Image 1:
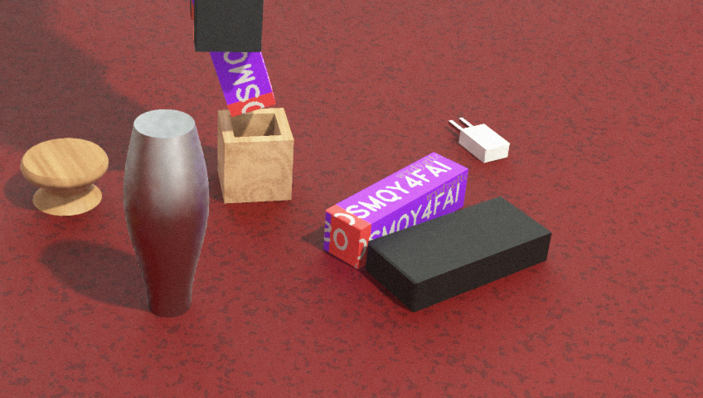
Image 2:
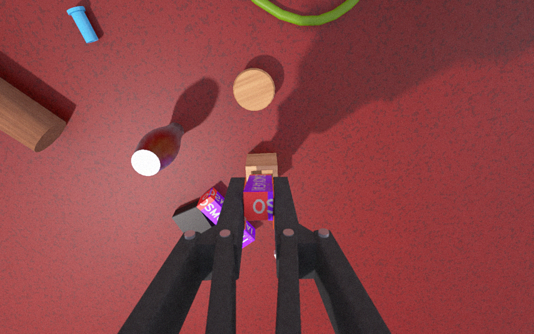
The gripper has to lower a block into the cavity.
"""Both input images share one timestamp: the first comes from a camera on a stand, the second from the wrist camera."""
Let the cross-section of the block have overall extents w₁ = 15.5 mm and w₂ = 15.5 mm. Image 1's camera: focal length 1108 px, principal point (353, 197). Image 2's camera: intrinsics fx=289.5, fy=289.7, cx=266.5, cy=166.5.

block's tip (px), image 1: (251, 100)
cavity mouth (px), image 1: (254, 124)
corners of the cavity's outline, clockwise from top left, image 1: (229, 114), (274, 113), (281, 135), (234, 137)
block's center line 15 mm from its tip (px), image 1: (239, 62)
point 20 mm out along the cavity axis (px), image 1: (256, 72)
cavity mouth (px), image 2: (262, 180)
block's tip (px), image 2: (260, 184)
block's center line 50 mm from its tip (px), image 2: (258, 203)
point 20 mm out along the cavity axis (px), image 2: (261, 193)
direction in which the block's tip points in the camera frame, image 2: [0.00, -0.14, 0.99]
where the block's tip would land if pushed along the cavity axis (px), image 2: (260, 178)
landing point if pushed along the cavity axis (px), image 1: (251, 126)
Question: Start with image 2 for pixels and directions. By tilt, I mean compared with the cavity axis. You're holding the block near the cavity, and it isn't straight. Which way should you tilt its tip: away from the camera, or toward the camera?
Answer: toward
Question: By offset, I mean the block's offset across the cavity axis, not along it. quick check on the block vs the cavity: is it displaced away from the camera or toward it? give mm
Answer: toward the camera, 1.4 mm
